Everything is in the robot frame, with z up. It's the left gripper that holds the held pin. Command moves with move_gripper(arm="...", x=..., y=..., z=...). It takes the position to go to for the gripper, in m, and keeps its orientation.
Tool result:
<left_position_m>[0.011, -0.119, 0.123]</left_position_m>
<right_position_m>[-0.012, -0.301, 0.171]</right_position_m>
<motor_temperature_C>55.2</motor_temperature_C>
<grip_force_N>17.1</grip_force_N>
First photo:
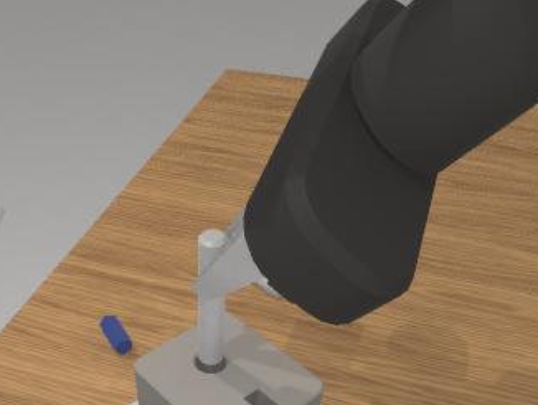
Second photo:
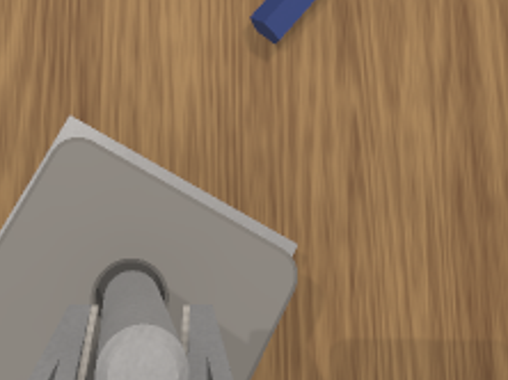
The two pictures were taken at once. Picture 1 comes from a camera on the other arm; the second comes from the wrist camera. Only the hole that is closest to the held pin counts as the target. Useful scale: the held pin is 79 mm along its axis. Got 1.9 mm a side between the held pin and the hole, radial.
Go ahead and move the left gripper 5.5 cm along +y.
move_gripper(arm="left", x=0.011, y=-0.064, z=0.123)
